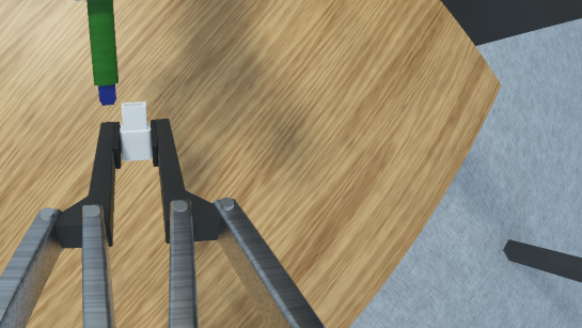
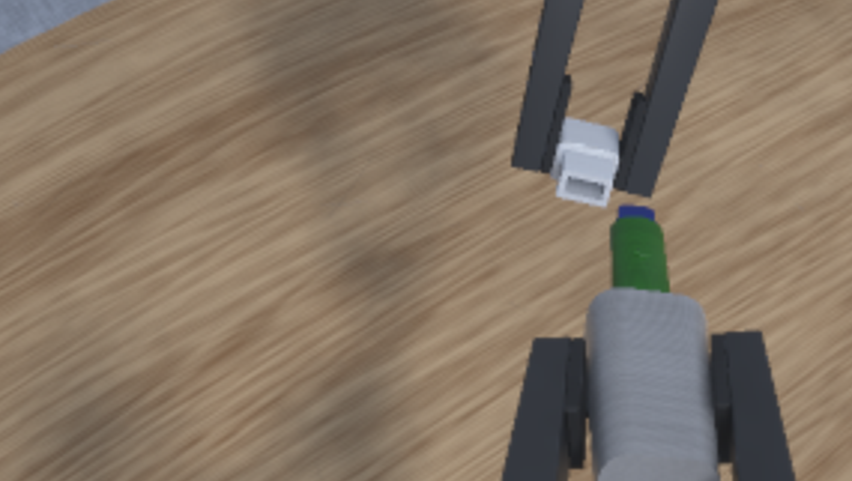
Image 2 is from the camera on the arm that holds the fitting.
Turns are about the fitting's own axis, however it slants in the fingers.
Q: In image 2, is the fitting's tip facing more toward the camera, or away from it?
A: away

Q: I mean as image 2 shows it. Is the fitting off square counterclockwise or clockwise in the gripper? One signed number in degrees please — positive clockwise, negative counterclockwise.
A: 11

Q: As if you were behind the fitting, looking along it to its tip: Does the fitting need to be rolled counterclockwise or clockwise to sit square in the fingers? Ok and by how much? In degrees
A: counterclockwise, 11 degrees

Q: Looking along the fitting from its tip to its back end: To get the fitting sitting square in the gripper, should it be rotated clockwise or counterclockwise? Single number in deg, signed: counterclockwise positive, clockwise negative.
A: -11
